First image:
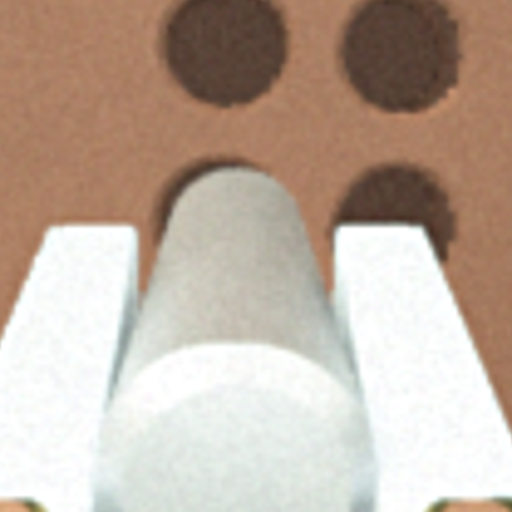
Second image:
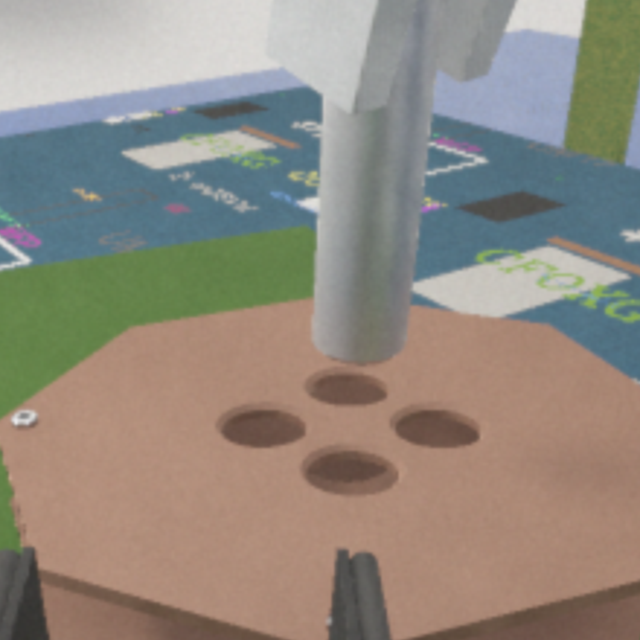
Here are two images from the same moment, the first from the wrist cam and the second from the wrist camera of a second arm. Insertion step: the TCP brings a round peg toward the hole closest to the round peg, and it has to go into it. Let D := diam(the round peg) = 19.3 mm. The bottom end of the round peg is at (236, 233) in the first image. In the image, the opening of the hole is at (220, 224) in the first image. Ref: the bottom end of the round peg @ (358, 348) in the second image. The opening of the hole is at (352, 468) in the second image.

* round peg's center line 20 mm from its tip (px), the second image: (366, 252)
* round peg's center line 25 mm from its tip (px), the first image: (236, 269)
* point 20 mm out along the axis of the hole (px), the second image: (355, 384)

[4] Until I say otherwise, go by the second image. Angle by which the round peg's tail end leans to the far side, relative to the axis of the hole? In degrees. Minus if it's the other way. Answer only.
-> -3

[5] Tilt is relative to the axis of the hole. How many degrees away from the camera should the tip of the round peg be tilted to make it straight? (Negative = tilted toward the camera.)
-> -3°
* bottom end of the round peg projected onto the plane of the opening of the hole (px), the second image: (353, 462)
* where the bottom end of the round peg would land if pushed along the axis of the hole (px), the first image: (233, 214)
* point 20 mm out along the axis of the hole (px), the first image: (220, 239)

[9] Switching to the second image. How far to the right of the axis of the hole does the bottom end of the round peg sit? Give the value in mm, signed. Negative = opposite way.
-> 0

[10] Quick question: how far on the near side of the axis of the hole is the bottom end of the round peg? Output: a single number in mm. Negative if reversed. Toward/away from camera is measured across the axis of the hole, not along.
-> -3
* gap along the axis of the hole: 27 mm
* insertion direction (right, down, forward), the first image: [-0.01, -0.12, 0.99]

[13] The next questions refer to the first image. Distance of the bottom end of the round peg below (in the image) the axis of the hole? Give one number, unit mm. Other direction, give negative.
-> -2
